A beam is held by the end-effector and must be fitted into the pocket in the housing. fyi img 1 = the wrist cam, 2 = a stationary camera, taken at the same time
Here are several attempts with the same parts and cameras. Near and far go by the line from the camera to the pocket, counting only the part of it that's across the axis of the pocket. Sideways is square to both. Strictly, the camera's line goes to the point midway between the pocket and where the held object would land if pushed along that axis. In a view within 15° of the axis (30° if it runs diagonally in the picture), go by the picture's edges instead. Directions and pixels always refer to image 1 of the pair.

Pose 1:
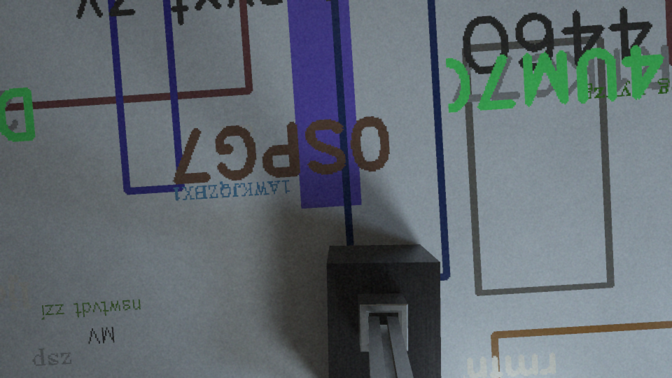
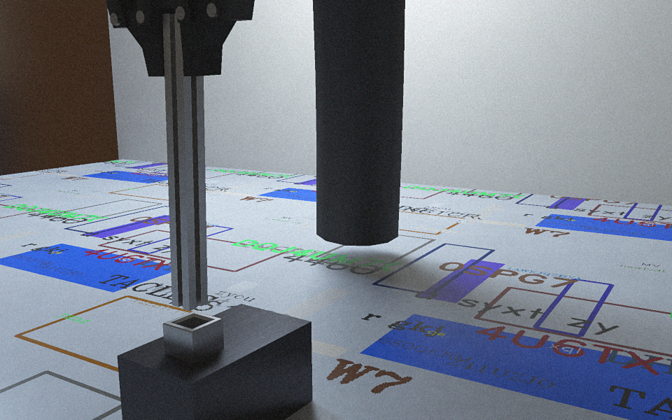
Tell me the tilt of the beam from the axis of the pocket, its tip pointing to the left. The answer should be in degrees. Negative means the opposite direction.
-3

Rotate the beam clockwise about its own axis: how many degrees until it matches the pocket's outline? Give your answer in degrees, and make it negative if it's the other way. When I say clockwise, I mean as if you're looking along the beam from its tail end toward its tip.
0

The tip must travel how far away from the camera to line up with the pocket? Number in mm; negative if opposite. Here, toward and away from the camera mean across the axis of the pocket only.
2.2

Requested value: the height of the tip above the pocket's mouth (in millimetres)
8.0

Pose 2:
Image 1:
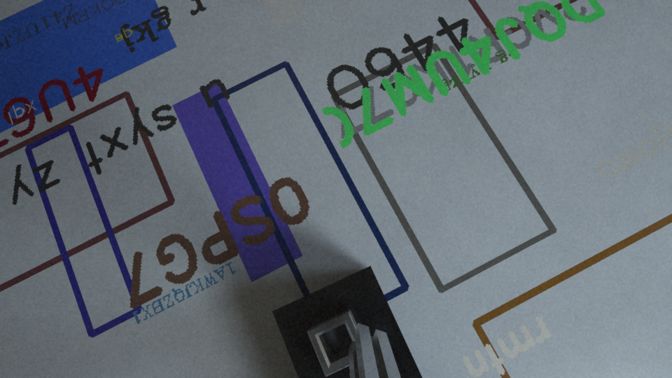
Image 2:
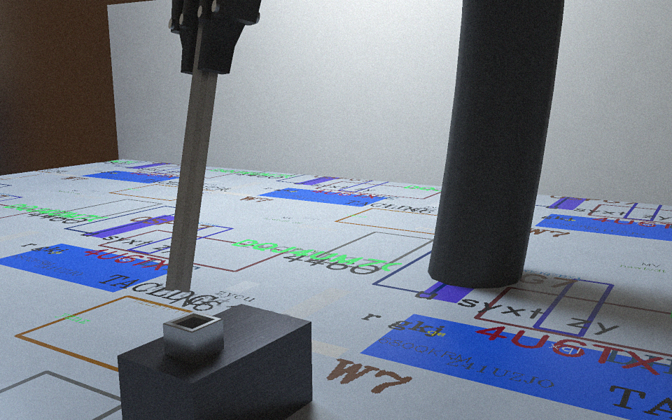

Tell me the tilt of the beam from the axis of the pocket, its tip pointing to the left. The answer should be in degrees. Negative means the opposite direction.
3

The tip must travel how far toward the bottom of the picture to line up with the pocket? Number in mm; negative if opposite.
2.3

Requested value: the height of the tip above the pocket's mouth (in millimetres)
11.0

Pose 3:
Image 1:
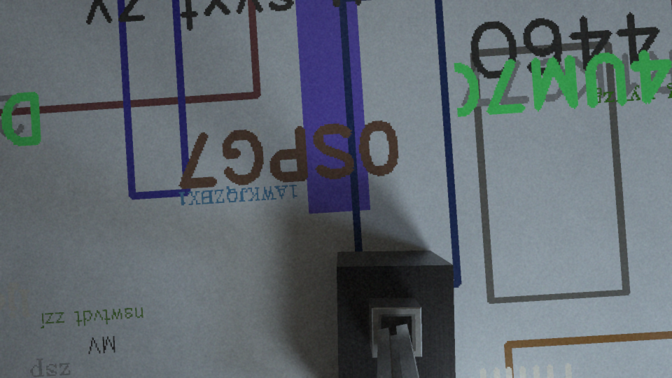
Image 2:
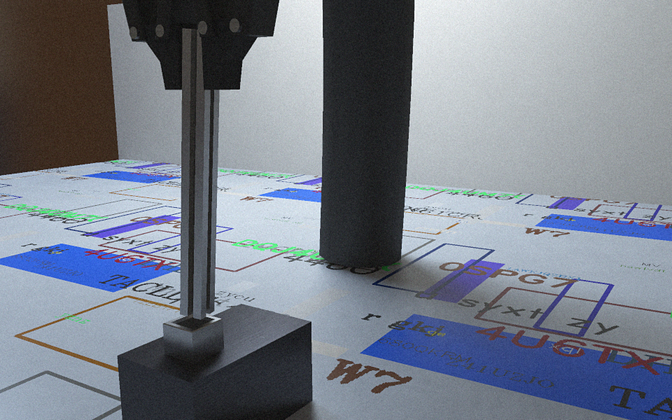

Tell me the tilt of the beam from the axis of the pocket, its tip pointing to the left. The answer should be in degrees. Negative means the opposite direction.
-5

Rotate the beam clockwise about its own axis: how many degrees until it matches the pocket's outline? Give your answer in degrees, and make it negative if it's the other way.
13

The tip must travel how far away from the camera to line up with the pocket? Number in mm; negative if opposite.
-1.5

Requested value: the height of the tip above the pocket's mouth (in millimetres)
3.1

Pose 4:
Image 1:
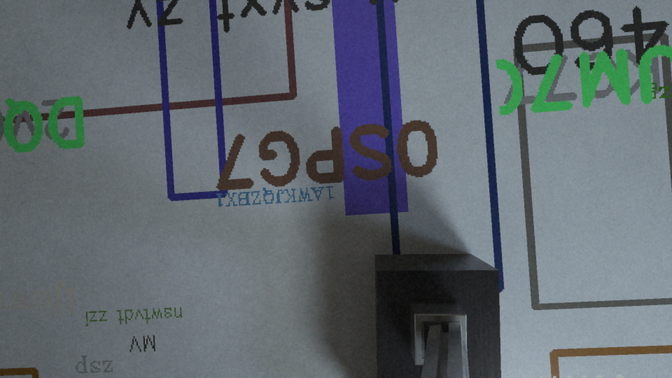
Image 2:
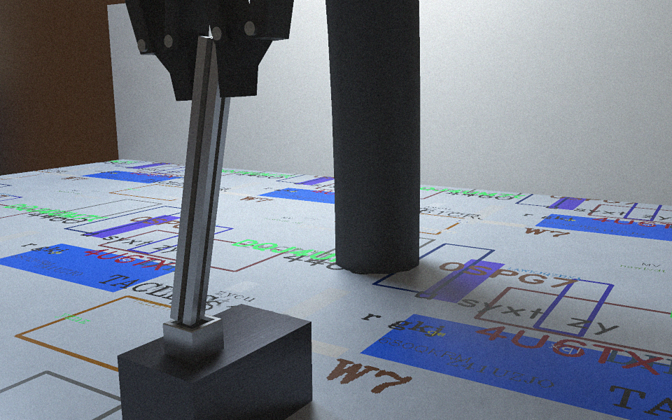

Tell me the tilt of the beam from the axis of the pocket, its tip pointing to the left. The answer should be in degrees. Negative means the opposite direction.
-11

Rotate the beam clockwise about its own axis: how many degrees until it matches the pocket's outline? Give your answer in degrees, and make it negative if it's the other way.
12

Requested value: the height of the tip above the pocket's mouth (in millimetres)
1.3
